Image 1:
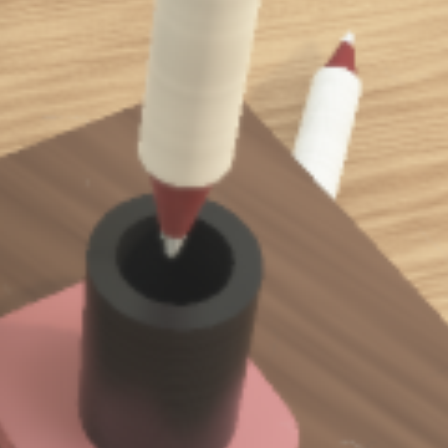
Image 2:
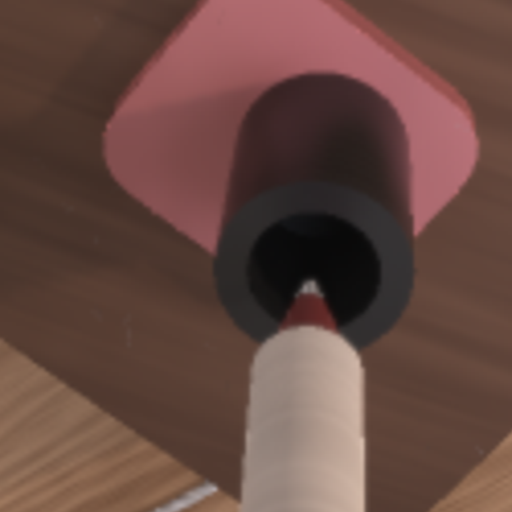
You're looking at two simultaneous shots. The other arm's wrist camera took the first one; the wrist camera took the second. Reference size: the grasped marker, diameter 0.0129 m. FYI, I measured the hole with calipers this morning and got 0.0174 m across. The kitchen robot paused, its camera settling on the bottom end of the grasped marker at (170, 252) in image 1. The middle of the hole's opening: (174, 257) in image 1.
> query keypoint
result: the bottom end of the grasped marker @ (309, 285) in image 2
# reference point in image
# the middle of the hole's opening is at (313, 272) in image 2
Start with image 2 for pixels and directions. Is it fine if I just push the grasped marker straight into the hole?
Yes. It's lined up and straight, so slide it straight in.
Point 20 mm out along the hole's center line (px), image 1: (185, 163)
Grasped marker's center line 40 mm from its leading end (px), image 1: (199, 51)
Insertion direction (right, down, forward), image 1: [-0.02, 0.77, 0.64]
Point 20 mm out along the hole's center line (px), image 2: (308, 354)
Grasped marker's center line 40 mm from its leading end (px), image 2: (304, 467)
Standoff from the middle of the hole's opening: 1.8 mm
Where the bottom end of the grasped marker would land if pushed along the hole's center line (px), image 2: (310, 278)
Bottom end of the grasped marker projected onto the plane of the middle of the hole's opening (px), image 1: (170, 261)
